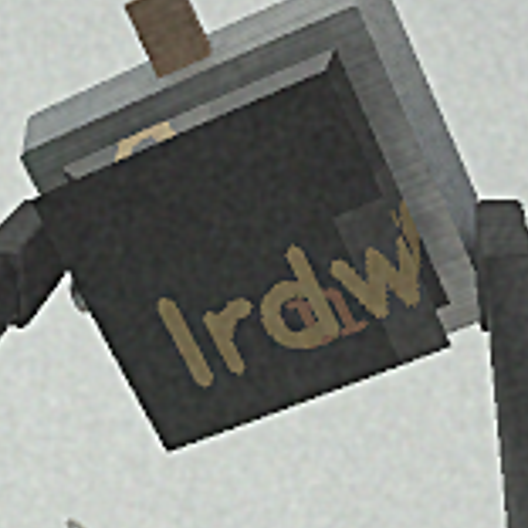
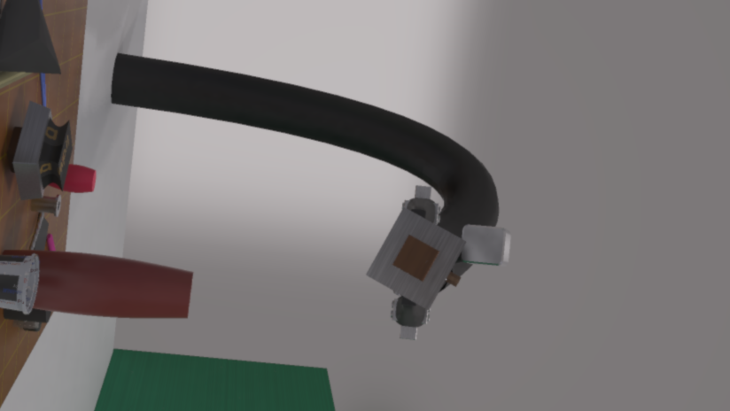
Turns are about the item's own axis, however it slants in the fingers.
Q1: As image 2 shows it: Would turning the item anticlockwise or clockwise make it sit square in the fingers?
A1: Anticlockwise
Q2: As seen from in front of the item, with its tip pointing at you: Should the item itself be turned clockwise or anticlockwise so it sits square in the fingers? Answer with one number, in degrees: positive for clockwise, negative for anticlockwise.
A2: -23.0
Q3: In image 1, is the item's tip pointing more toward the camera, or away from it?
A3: Away
